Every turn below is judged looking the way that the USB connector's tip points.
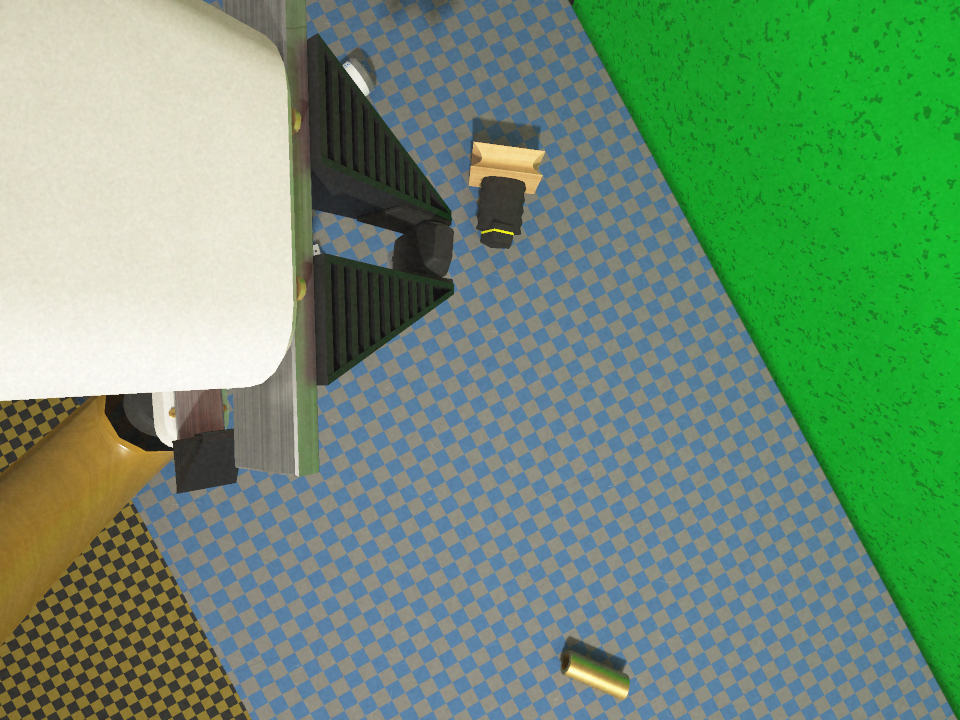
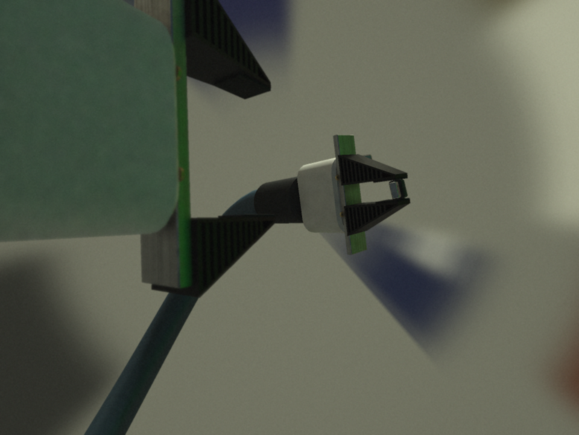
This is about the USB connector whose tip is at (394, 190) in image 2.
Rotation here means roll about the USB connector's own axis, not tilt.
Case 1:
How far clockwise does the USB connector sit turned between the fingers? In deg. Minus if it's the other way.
+7.1
